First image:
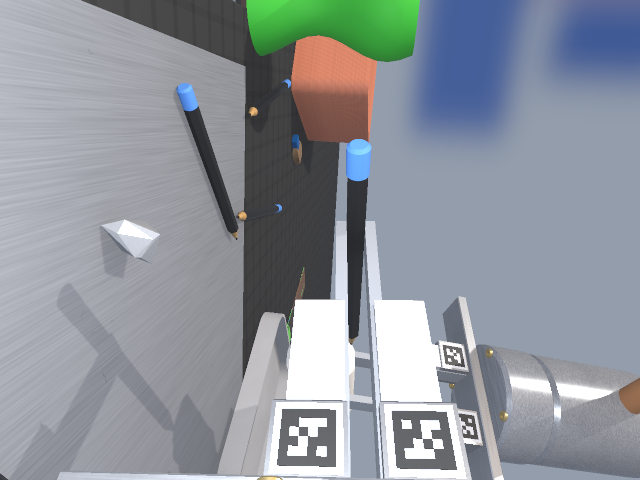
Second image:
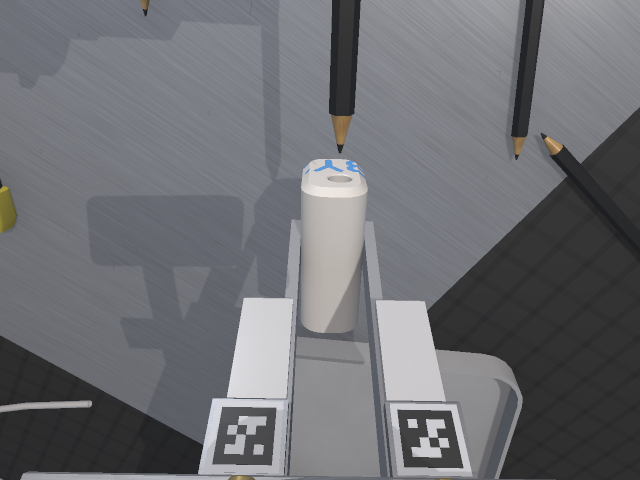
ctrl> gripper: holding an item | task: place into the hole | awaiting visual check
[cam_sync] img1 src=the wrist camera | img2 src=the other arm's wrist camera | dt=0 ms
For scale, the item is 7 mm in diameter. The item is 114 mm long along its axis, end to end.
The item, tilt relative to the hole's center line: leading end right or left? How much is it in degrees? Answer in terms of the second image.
0.0°

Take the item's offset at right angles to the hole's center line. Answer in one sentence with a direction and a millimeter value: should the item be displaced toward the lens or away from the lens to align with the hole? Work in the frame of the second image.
It should be displaced 8.7 mm away from the lens.

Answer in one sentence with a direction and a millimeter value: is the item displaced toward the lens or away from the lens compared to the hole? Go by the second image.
It is displaced 8.7 mm toward the lens.
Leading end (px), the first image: [351, 344]
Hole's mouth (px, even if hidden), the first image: [333, 352]
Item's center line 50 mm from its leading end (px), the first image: [353, 280]
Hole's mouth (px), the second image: [340, 178]
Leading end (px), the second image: [339, 153]
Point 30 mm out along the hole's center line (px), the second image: [344, 76]
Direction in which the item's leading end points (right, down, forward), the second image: [-0.02, 0.89, 0.45]
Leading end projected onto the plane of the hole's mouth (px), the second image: [338, 187]
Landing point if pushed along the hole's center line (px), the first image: [350, 354]

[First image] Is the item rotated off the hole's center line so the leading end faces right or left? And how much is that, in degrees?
0.0°
